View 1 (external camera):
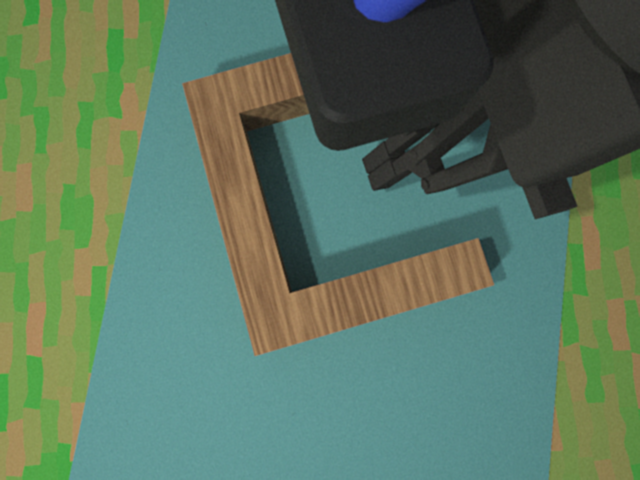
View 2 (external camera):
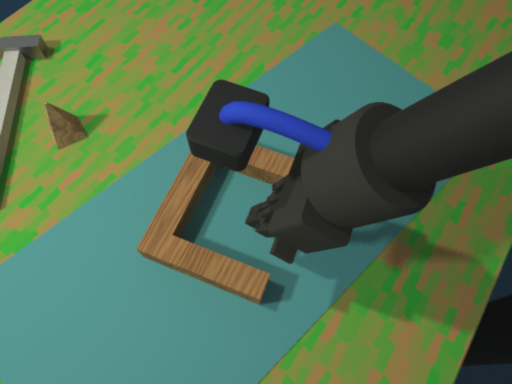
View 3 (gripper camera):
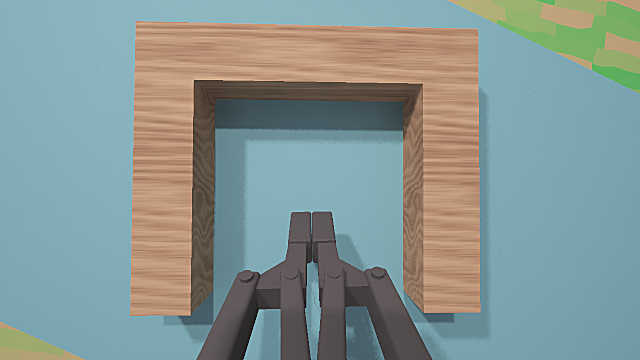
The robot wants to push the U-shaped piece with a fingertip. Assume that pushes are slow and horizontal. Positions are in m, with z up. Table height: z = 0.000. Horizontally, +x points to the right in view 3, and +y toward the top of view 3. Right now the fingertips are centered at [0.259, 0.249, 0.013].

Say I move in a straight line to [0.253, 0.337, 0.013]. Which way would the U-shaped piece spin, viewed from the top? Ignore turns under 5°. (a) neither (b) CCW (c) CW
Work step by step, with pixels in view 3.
The push goes from [311, 222] to [300, 42].
In view 3, it goes mostly up.
The center of mass is at [309, 140].
The push's line passes through the center of mass.
Pushing up, through the center of mass, slides it with almost no turn.
Answer: a

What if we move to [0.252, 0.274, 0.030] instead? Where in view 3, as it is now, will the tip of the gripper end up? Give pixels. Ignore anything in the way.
[294, 168]
